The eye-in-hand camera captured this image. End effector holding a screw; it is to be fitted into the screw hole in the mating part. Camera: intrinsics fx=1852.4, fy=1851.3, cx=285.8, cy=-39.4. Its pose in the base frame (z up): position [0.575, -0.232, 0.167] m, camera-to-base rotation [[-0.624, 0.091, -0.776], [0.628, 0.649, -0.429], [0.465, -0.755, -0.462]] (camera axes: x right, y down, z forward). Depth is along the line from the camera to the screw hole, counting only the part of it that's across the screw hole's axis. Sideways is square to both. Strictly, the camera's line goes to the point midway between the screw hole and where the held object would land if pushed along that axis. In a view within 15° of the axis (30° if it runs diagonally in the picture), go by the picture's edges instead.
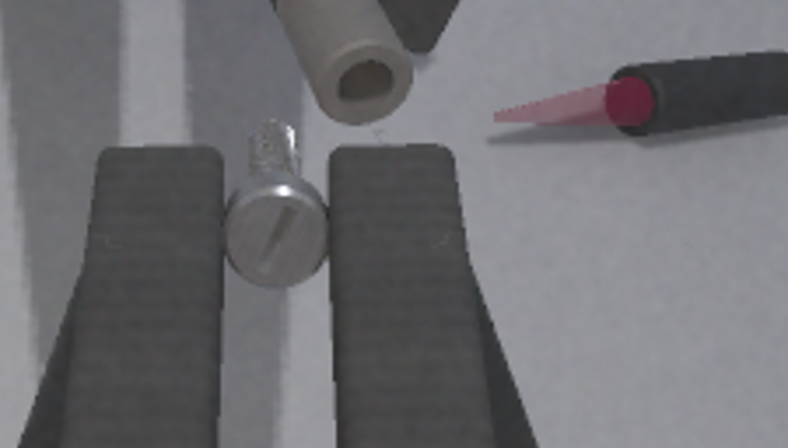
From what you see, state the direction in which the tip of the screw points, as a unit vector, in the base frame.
[-0.76, -0.58, -0.29]

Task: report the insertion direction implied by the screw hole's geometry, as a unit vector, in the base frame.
[-0.55, -0.83, -0.13]

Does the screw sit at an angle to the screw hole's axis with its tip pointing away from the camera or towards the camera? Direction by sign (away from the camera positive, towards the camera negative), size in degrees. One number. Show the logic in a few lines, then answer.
Tip at x=272, y=141
20 mm back along its center line: x=276, y=233
If it were straight, that would be at x=338, y=299
The difference has a component of 73.4 px towards the camera
At about 10.71 px/mm, that's 73.4 / 10.71 = 6.9 mm
Its back end leans asin(6.9 / 20) = 20° that way, so its tip points away from the camera
Final answer: 20

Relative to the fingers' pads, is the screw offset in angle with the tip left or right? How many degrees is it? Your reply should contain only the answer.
Left, 1 degree

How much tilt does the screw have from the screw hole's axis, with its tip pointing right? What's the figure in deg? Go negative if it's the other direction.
6
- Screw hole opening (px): x=365, y=85
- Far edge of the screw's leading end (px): x=282, y=163
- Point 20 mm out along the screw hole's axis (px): x=442, y=235
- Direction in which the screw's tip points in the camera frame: [-0.02, -0.23, 0.97]
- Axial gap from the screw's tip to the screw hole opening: 0.8 mm
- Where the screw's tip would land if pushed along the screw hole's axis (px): x=270, y=136
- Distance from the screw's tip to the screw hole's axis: 8.7 mm
